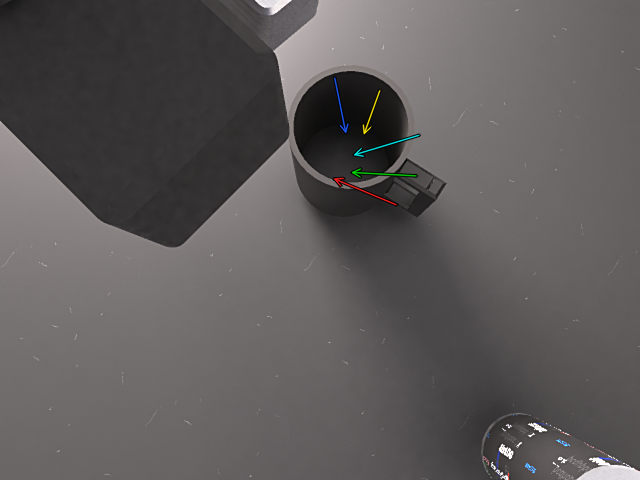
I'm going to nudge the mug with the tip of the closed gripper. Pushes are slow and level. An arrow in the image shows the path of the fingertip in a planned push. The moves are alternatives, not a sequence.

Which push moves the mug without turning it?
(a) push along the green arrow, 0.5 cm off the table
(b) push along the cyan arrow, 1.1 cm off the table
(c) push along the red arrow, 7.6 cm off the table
(a)
